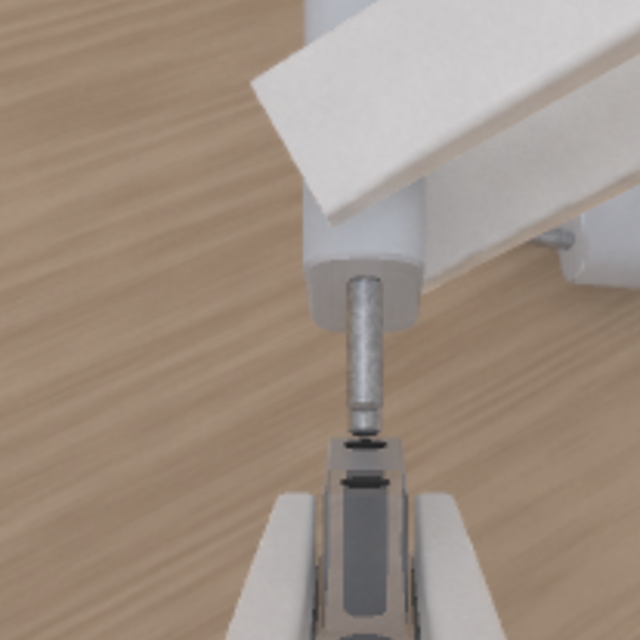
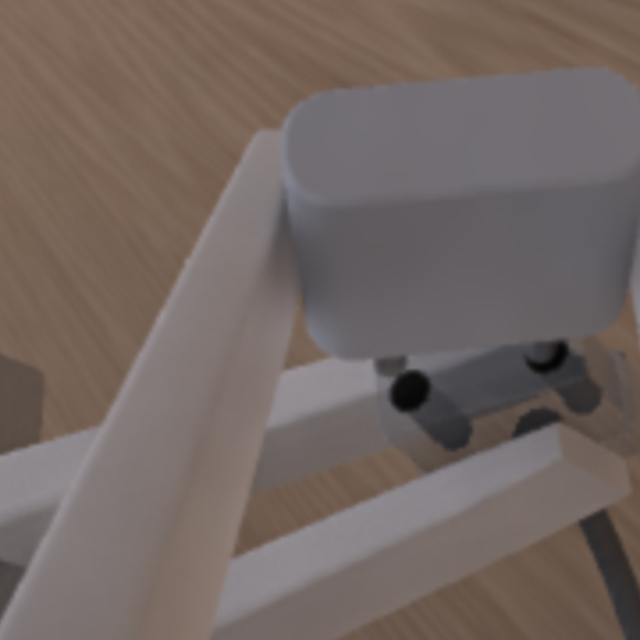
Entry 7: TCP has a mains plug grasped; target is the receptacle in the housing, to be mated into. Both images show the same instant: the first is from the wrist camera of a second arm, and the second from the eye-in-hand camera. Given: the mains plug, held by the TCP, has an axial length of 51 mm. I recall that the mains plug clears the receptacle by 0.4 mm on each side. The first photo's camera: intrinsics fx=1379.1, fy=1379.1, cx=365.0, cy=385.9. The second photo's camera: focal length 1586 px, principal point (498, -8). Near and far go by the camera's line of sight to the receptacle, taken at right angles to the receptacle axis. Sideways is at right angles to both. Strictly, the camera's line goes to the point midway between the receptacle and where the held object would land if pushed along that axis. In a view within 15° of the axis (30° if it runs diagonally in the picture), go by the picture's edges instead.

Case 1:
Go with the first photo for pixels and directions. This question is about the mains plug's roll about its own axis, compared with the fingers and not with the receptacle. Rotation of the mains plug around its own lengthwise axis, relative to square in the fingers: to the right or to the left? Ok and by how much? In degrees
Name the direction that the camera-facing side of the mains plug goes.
right, 7 deg
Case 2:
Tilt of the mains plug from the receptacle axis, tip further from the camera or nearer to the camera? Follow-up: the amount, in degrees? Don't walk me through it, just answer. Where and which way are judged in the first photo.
nearer, 22 deg
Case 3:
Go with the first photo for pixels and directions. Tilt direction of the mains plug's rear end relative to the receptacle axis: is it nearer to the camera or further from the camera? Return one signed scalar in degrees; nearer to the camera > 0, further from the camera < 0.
-22
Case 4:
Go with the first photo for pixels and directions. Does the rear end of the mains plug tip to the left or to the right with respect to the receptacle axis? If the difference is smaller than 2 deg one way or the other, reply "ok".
ok
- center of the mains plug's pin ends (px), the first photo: (364, 422)
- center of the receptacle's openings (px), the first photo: (365, 462)
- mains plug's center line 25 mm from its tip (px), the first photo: (364, 228)
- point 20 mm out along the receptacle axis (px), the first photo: (365, 302)
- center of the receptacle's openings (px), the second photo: (477, 371)
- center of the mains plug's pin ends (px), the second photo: (465, 355)
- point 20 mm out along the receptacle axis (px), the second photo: (417, 309)
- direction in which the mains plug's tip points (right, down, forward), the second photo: [-0.02, 0.63, 0.78]
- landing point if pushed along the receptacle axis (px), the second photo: (479, 370)
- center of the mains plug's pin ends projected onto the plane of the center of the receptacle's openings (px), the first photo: (364, 462)
